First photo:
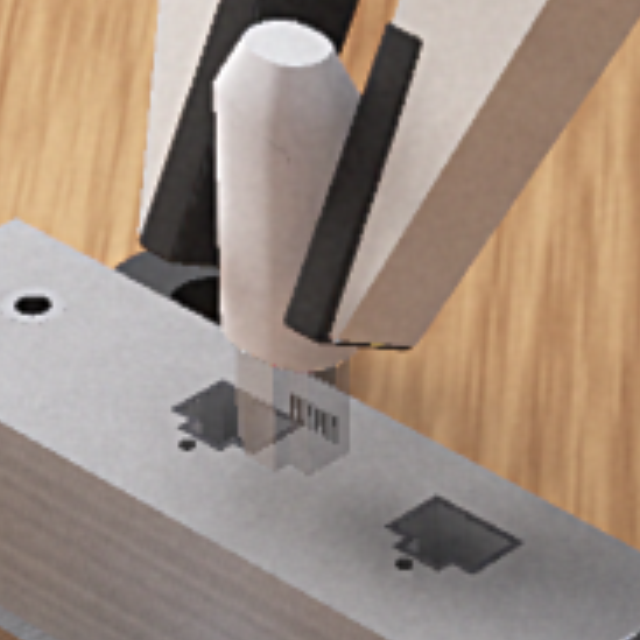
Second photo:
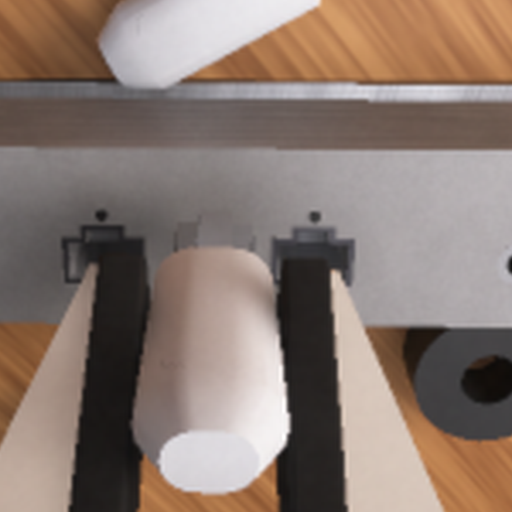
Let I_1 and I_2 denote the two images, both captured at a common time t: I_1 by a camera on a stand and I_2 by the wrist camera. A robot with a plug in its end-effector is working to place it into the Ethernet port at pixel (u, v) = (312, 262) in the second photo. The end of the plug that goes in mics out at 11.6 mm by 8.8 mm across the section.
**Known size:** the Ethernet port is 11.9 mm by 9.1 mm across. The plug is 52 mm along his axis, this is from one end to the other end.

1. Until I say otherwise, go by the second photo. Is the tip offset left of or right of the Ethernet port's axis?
left
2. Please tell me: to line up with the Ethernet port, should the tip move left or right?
right
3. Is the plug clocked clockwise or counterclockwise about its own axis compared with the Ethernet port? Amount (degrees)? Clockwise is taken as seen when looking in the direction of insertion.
clockwise, 1°
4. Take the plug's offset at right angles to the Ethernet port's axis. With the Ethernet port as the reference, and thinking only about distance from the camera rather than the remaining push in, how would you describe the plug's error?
Closer to the camera than the target
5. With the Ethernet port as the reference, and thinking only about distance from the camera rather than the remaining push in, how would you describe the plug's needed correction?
Further from the camera
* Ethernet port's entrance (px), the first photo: [237, 416]
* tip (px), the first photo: [293, 445]
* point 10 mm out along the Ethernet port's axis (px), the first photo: [235, 345]
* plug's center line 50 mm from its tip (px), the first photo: [287, 63]
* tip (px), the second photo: [214, 240]
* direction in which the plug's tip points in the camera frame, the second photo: [0.01, -0.43, 0.90]
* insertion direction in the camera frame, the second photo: [0.01, -0.43, 0.90]
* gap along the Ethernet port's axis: 7.2 mm
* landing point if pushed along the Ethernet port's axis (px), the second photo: [215, 222]
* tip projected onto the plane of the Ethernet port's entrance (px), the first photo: [294, 497]
